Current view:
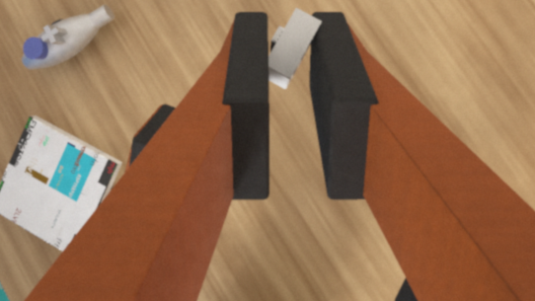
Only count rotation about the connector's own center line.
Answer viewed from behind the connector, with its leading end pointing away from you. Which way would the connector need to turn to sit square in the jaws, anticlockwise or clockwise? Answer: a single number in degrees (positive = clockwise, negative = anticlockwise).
-29.4

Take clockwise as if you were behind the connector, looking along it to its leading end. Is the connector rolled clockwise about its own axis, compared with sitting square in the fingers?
Yes
